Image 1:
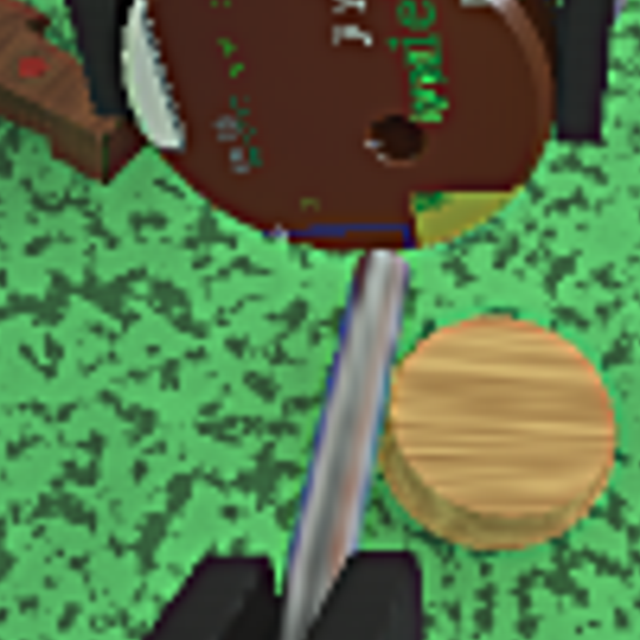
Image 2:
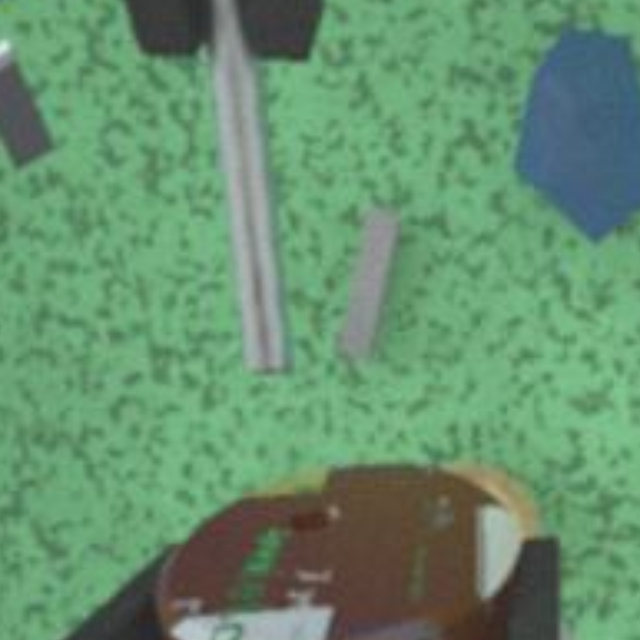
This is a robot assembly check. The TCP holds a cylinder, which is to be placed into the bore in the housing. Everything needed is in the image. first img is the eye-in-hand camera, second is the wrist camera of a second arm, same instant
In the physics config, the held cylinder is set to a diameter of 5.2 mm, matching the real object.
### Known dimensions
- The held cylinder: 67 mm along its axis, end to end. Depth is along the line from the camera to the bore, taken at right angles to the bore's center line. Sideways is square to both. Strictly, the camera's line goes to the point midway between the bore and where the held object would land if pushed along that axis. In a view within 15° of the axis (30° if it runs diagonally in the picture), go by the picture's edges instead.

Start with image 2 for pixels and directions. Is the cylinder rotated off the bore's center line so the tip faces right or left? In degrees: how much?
2° left
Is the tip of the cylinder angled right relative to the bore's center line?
no
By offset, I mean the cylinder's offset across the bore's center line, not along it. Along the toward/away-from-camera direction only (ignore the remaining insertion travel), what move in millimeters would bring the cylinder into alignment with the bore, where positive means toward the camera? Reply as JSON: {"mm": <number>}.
{"mm": -1.5}
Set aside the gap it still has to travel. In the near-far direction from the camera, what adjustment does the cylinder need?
Move it farther from the camera.
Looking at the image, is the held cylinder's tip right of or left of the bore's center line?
left
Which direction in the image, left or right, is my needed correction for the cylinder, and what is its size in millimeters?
Right, 2.0 mm
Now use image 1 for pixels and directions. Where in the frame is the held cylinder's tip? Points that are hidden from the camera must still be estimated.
(384, 265)
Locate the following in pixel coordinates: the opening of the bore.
(397, 140)
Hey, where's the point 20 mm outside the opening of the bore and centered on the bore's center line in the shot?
(372, 273)
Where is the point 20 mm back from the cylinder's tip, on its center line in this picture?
(347, 438)
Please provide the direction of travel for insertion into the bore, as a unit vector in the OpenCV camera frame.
[-0.02, -0.67, 0.74]
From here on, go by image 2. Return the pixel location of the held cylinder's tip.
(271, 370)
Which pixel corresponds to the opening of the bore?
(312, 519)
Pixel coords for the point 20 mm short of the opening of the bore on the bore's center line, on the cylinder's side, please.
(290, 373)
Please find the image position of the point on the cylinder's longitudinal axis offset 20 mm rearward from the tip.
(250, 193)
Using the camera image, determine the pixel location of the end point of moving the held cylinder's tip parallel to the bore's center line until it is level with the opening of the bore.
(296, 527)
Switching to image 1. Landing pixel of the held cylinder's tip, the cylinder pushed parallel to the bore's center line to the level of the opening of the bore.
(409, 124)
